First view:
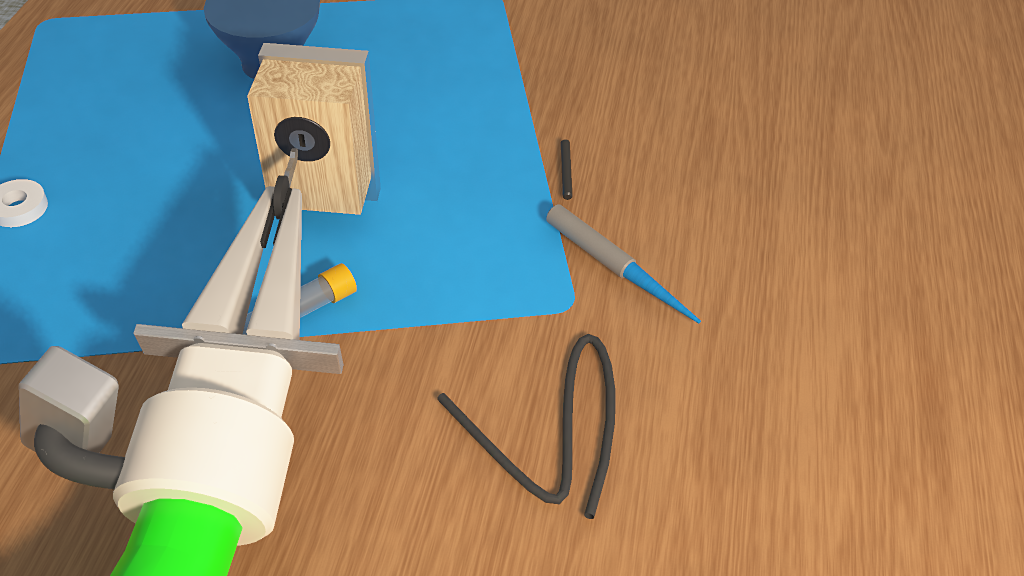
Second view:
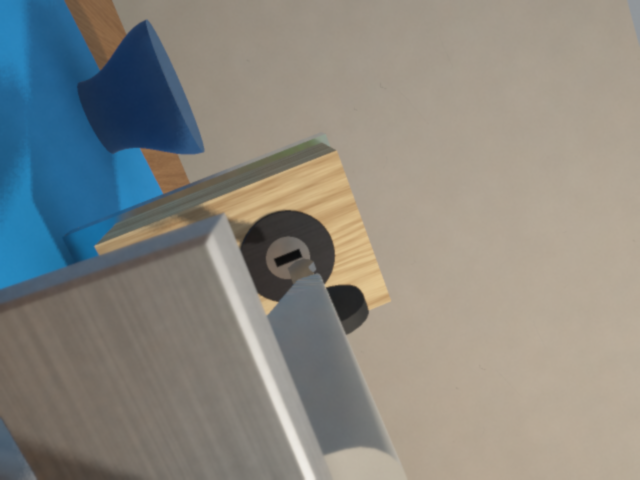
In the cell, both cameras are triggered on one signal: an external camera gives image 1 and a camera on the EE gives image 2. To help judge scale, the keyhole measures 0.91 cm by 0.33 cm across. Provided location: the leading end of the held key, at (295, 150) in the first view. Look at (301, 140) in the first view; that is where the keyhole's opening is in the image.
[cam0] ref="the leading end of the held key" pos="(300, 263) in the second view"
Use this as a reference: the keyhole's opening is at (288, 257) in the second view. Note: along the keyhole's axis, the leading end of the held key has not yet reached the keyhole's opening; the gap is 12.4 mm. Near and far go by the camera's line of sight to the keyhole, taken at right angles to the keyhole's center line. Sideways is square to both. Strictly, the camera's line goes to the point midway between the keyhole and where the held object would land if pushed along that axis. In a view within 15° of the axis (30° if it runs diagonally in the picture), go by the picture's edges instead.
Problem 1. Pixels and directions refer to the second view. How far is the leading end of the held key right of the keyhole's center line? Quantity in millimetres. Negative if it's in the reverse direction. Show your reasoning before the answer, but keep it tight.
Tip at (300, 263), keyhole at (288, 257)
Gap along the axis ≈ 12.4 mm
Pushed straight in, it lands at (296, 253)
Its miss has a component of 9.8 px right
Scale that way ≈ 3.06 px/mm
Offset = 9.8 / 3.06 = 3.2 mm
So: 3.2
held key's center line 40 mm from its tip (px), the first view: (281, 199)
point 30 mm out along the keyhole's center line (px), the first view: (289, 176)
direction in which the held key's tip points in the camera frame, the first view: [0.04, -0.73, 0.69]
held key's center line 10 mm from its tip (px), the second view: (305, 274)
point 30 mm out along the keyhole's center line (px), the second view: (297, 286)
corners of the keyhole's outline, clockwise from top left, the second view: (273, 258), (299, 248), (302, 257), (277, 267)
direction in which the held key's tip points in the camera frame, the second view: [-0.17, -0.28, 0.94]
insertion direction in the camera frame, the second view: [-0.14, -0.24, 0.96]
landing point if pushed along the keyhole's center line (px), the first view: (300, 135)
